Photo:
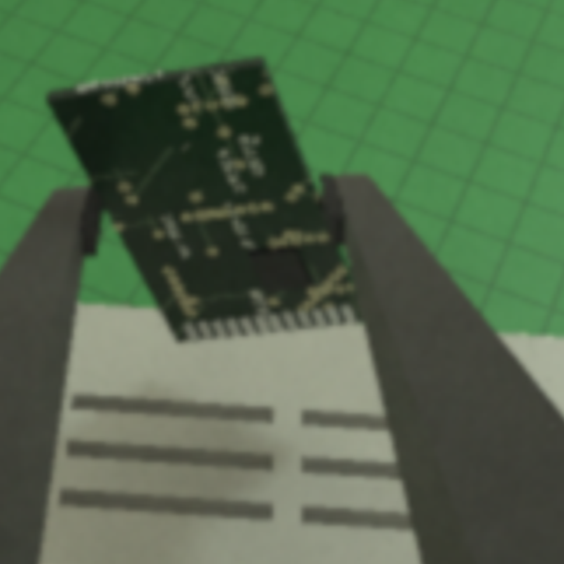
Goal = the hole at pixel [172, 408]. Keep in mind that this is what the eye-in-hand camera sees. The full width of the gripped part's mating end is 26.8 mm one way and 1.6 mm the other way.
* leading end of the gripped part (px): (271, 328)
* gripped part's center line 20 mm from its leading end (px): (226, 235)
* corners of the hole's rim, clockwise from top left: (72, 393), (274, 407), (274, 423), (70, 408)
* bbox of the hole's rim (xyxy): [70, 393, 274, 423]
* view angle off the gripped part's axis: 40.1°
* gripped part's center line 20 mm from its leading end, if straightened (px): (283, 232)
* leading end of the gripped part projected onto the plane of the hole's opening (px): (265, 372)
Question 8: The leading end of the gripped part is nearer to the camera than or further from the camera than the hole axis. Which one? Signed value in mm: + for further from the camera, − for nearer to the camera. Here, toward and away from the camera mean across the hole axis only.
7
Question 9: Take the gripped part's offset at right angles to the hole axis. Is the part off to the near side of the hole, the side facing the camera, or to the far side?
far
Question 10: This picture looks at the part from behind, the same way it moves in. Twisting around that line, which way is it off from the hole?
Clockwise.
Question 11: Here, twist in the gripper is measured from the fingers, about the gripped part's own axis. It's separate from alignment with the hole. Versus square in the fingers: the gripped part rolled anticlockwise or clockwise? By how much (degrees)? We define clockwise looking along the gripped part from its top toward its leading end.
7.8° clockwise
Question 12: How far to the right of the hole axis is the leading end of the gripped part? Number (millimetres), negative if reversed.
12
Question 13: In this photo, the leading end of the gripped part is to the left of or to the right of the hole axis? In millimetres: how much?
12 mm right
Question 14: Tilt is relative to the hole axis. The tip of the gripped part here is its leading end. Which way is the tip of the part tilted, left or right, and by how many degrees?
Right, 21.0 degrees
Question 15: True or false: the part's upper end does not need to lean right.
false
